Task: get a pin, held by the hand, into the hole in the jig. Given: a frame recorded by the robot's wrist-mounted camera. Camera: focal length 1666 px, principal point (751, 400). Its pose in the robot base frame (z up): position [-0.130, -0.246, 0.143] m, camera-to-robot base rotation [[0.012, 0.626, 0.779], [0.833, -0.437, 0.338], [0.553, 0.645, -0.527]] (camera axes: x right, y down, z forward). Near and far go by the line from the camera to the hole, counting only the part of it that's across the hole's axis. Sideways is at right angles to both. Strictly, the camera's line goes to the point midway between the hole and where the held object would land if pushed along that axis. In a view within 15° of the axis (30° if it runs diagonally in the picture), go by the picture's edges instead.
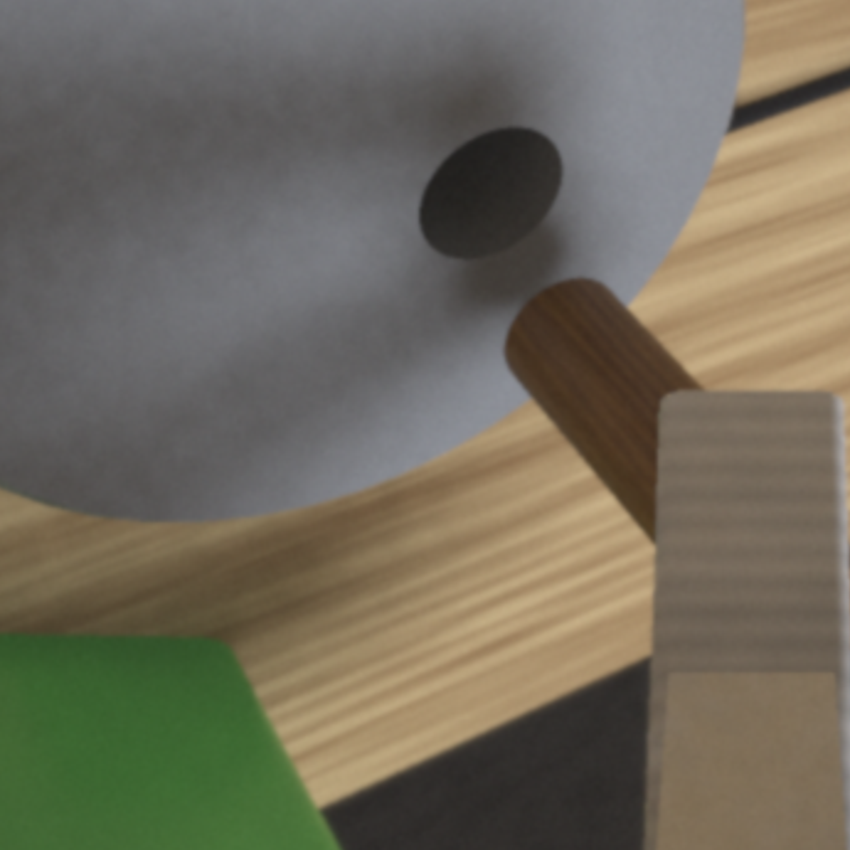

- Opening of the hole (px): (492, 194)
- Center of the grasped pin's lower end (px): (562, 332)
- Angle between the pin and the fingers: 36°
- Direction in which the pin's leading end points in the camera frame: [-0.56, -0.57, 0.60]
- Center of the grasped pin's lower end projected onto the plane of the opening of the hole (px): (520, 279)
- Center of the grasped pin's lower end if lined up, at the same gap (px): (536, 248)
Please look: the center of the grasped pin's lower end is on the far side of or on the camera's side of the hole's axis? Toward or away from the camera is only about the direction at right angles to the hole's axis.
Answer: Far side
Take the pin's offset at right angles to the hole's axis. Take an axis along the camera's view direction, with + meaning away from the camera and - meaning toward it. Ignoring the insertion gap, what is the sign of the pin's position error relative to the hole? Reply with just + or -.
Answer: +
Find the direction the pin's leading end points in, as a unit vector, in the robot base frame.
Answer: [0.10, -0.01, -0.99]
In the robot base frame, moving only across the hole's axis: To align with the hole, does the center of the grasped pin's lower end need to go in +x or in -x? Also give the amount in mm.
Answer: -x, 10.1 mm
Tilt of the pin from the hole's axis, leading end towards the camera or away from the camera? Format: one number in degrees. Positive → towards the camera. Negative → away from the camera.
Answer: -5
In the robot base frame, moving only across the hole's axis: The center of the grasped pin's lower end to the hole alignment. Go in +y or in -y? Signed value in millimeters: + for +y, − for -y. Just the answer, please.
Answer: -1.0
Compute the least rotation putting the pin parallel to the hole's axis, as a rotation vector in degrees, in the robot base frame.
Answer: [1, 6, 0]
